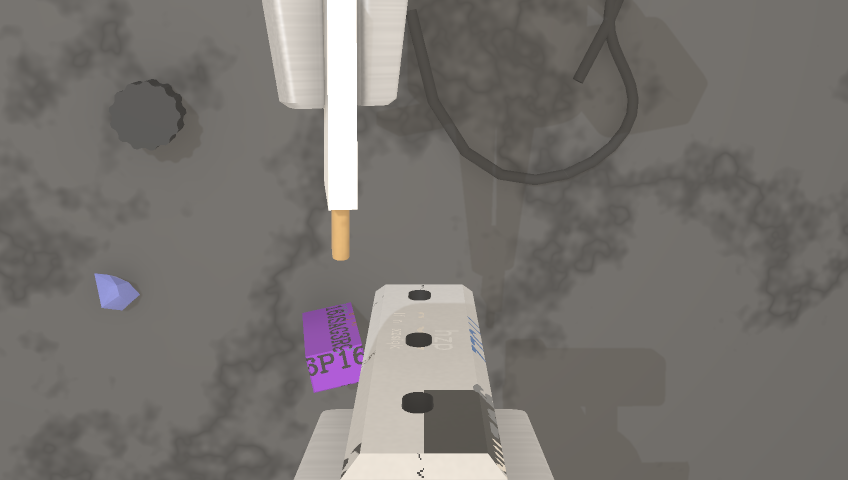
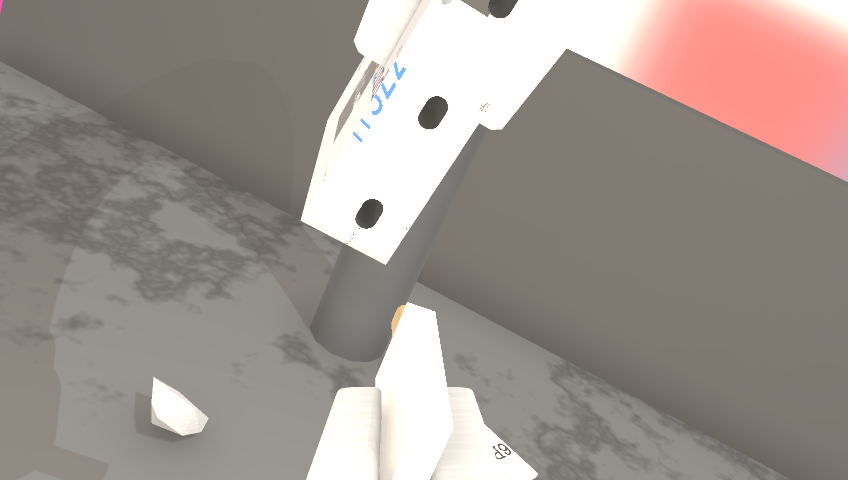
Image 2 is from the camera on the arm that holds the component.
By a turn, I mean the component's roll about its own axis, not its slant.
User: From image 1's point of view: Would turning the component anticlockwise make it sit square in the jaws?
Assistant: Yes

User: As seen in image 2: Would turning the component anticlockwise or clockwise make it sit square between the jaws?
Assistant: Anticlockwise

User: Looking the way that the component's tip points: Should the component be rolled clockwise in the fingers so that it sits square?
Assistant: No

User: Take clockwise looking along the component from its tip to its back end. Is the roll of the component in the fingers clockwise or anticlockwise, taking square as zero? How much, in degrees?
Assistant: 21.2 degrees anticlockwise
